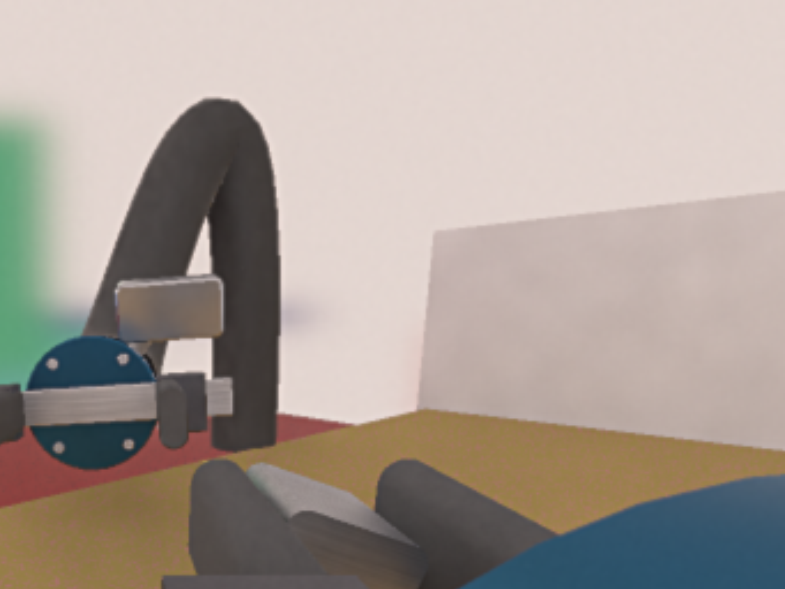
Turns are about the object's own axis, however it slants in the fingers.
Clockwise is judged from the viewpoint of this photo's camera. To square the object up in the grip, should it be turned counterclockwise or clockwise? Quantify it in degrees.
19° counterclockwise
